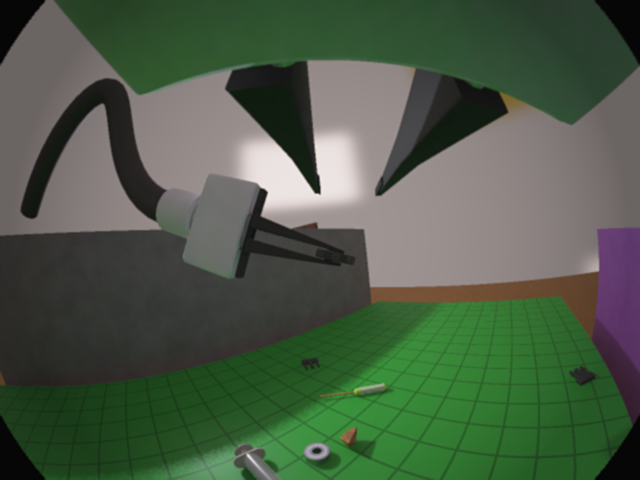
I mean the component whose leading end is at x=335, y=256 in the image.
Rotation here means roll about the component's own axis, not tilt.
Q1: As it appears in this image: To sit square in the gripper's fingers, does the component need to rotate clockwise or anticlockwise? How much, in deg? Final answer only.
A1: 2.1° clockwise
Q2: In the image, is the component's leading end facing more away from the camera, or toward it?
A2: toward
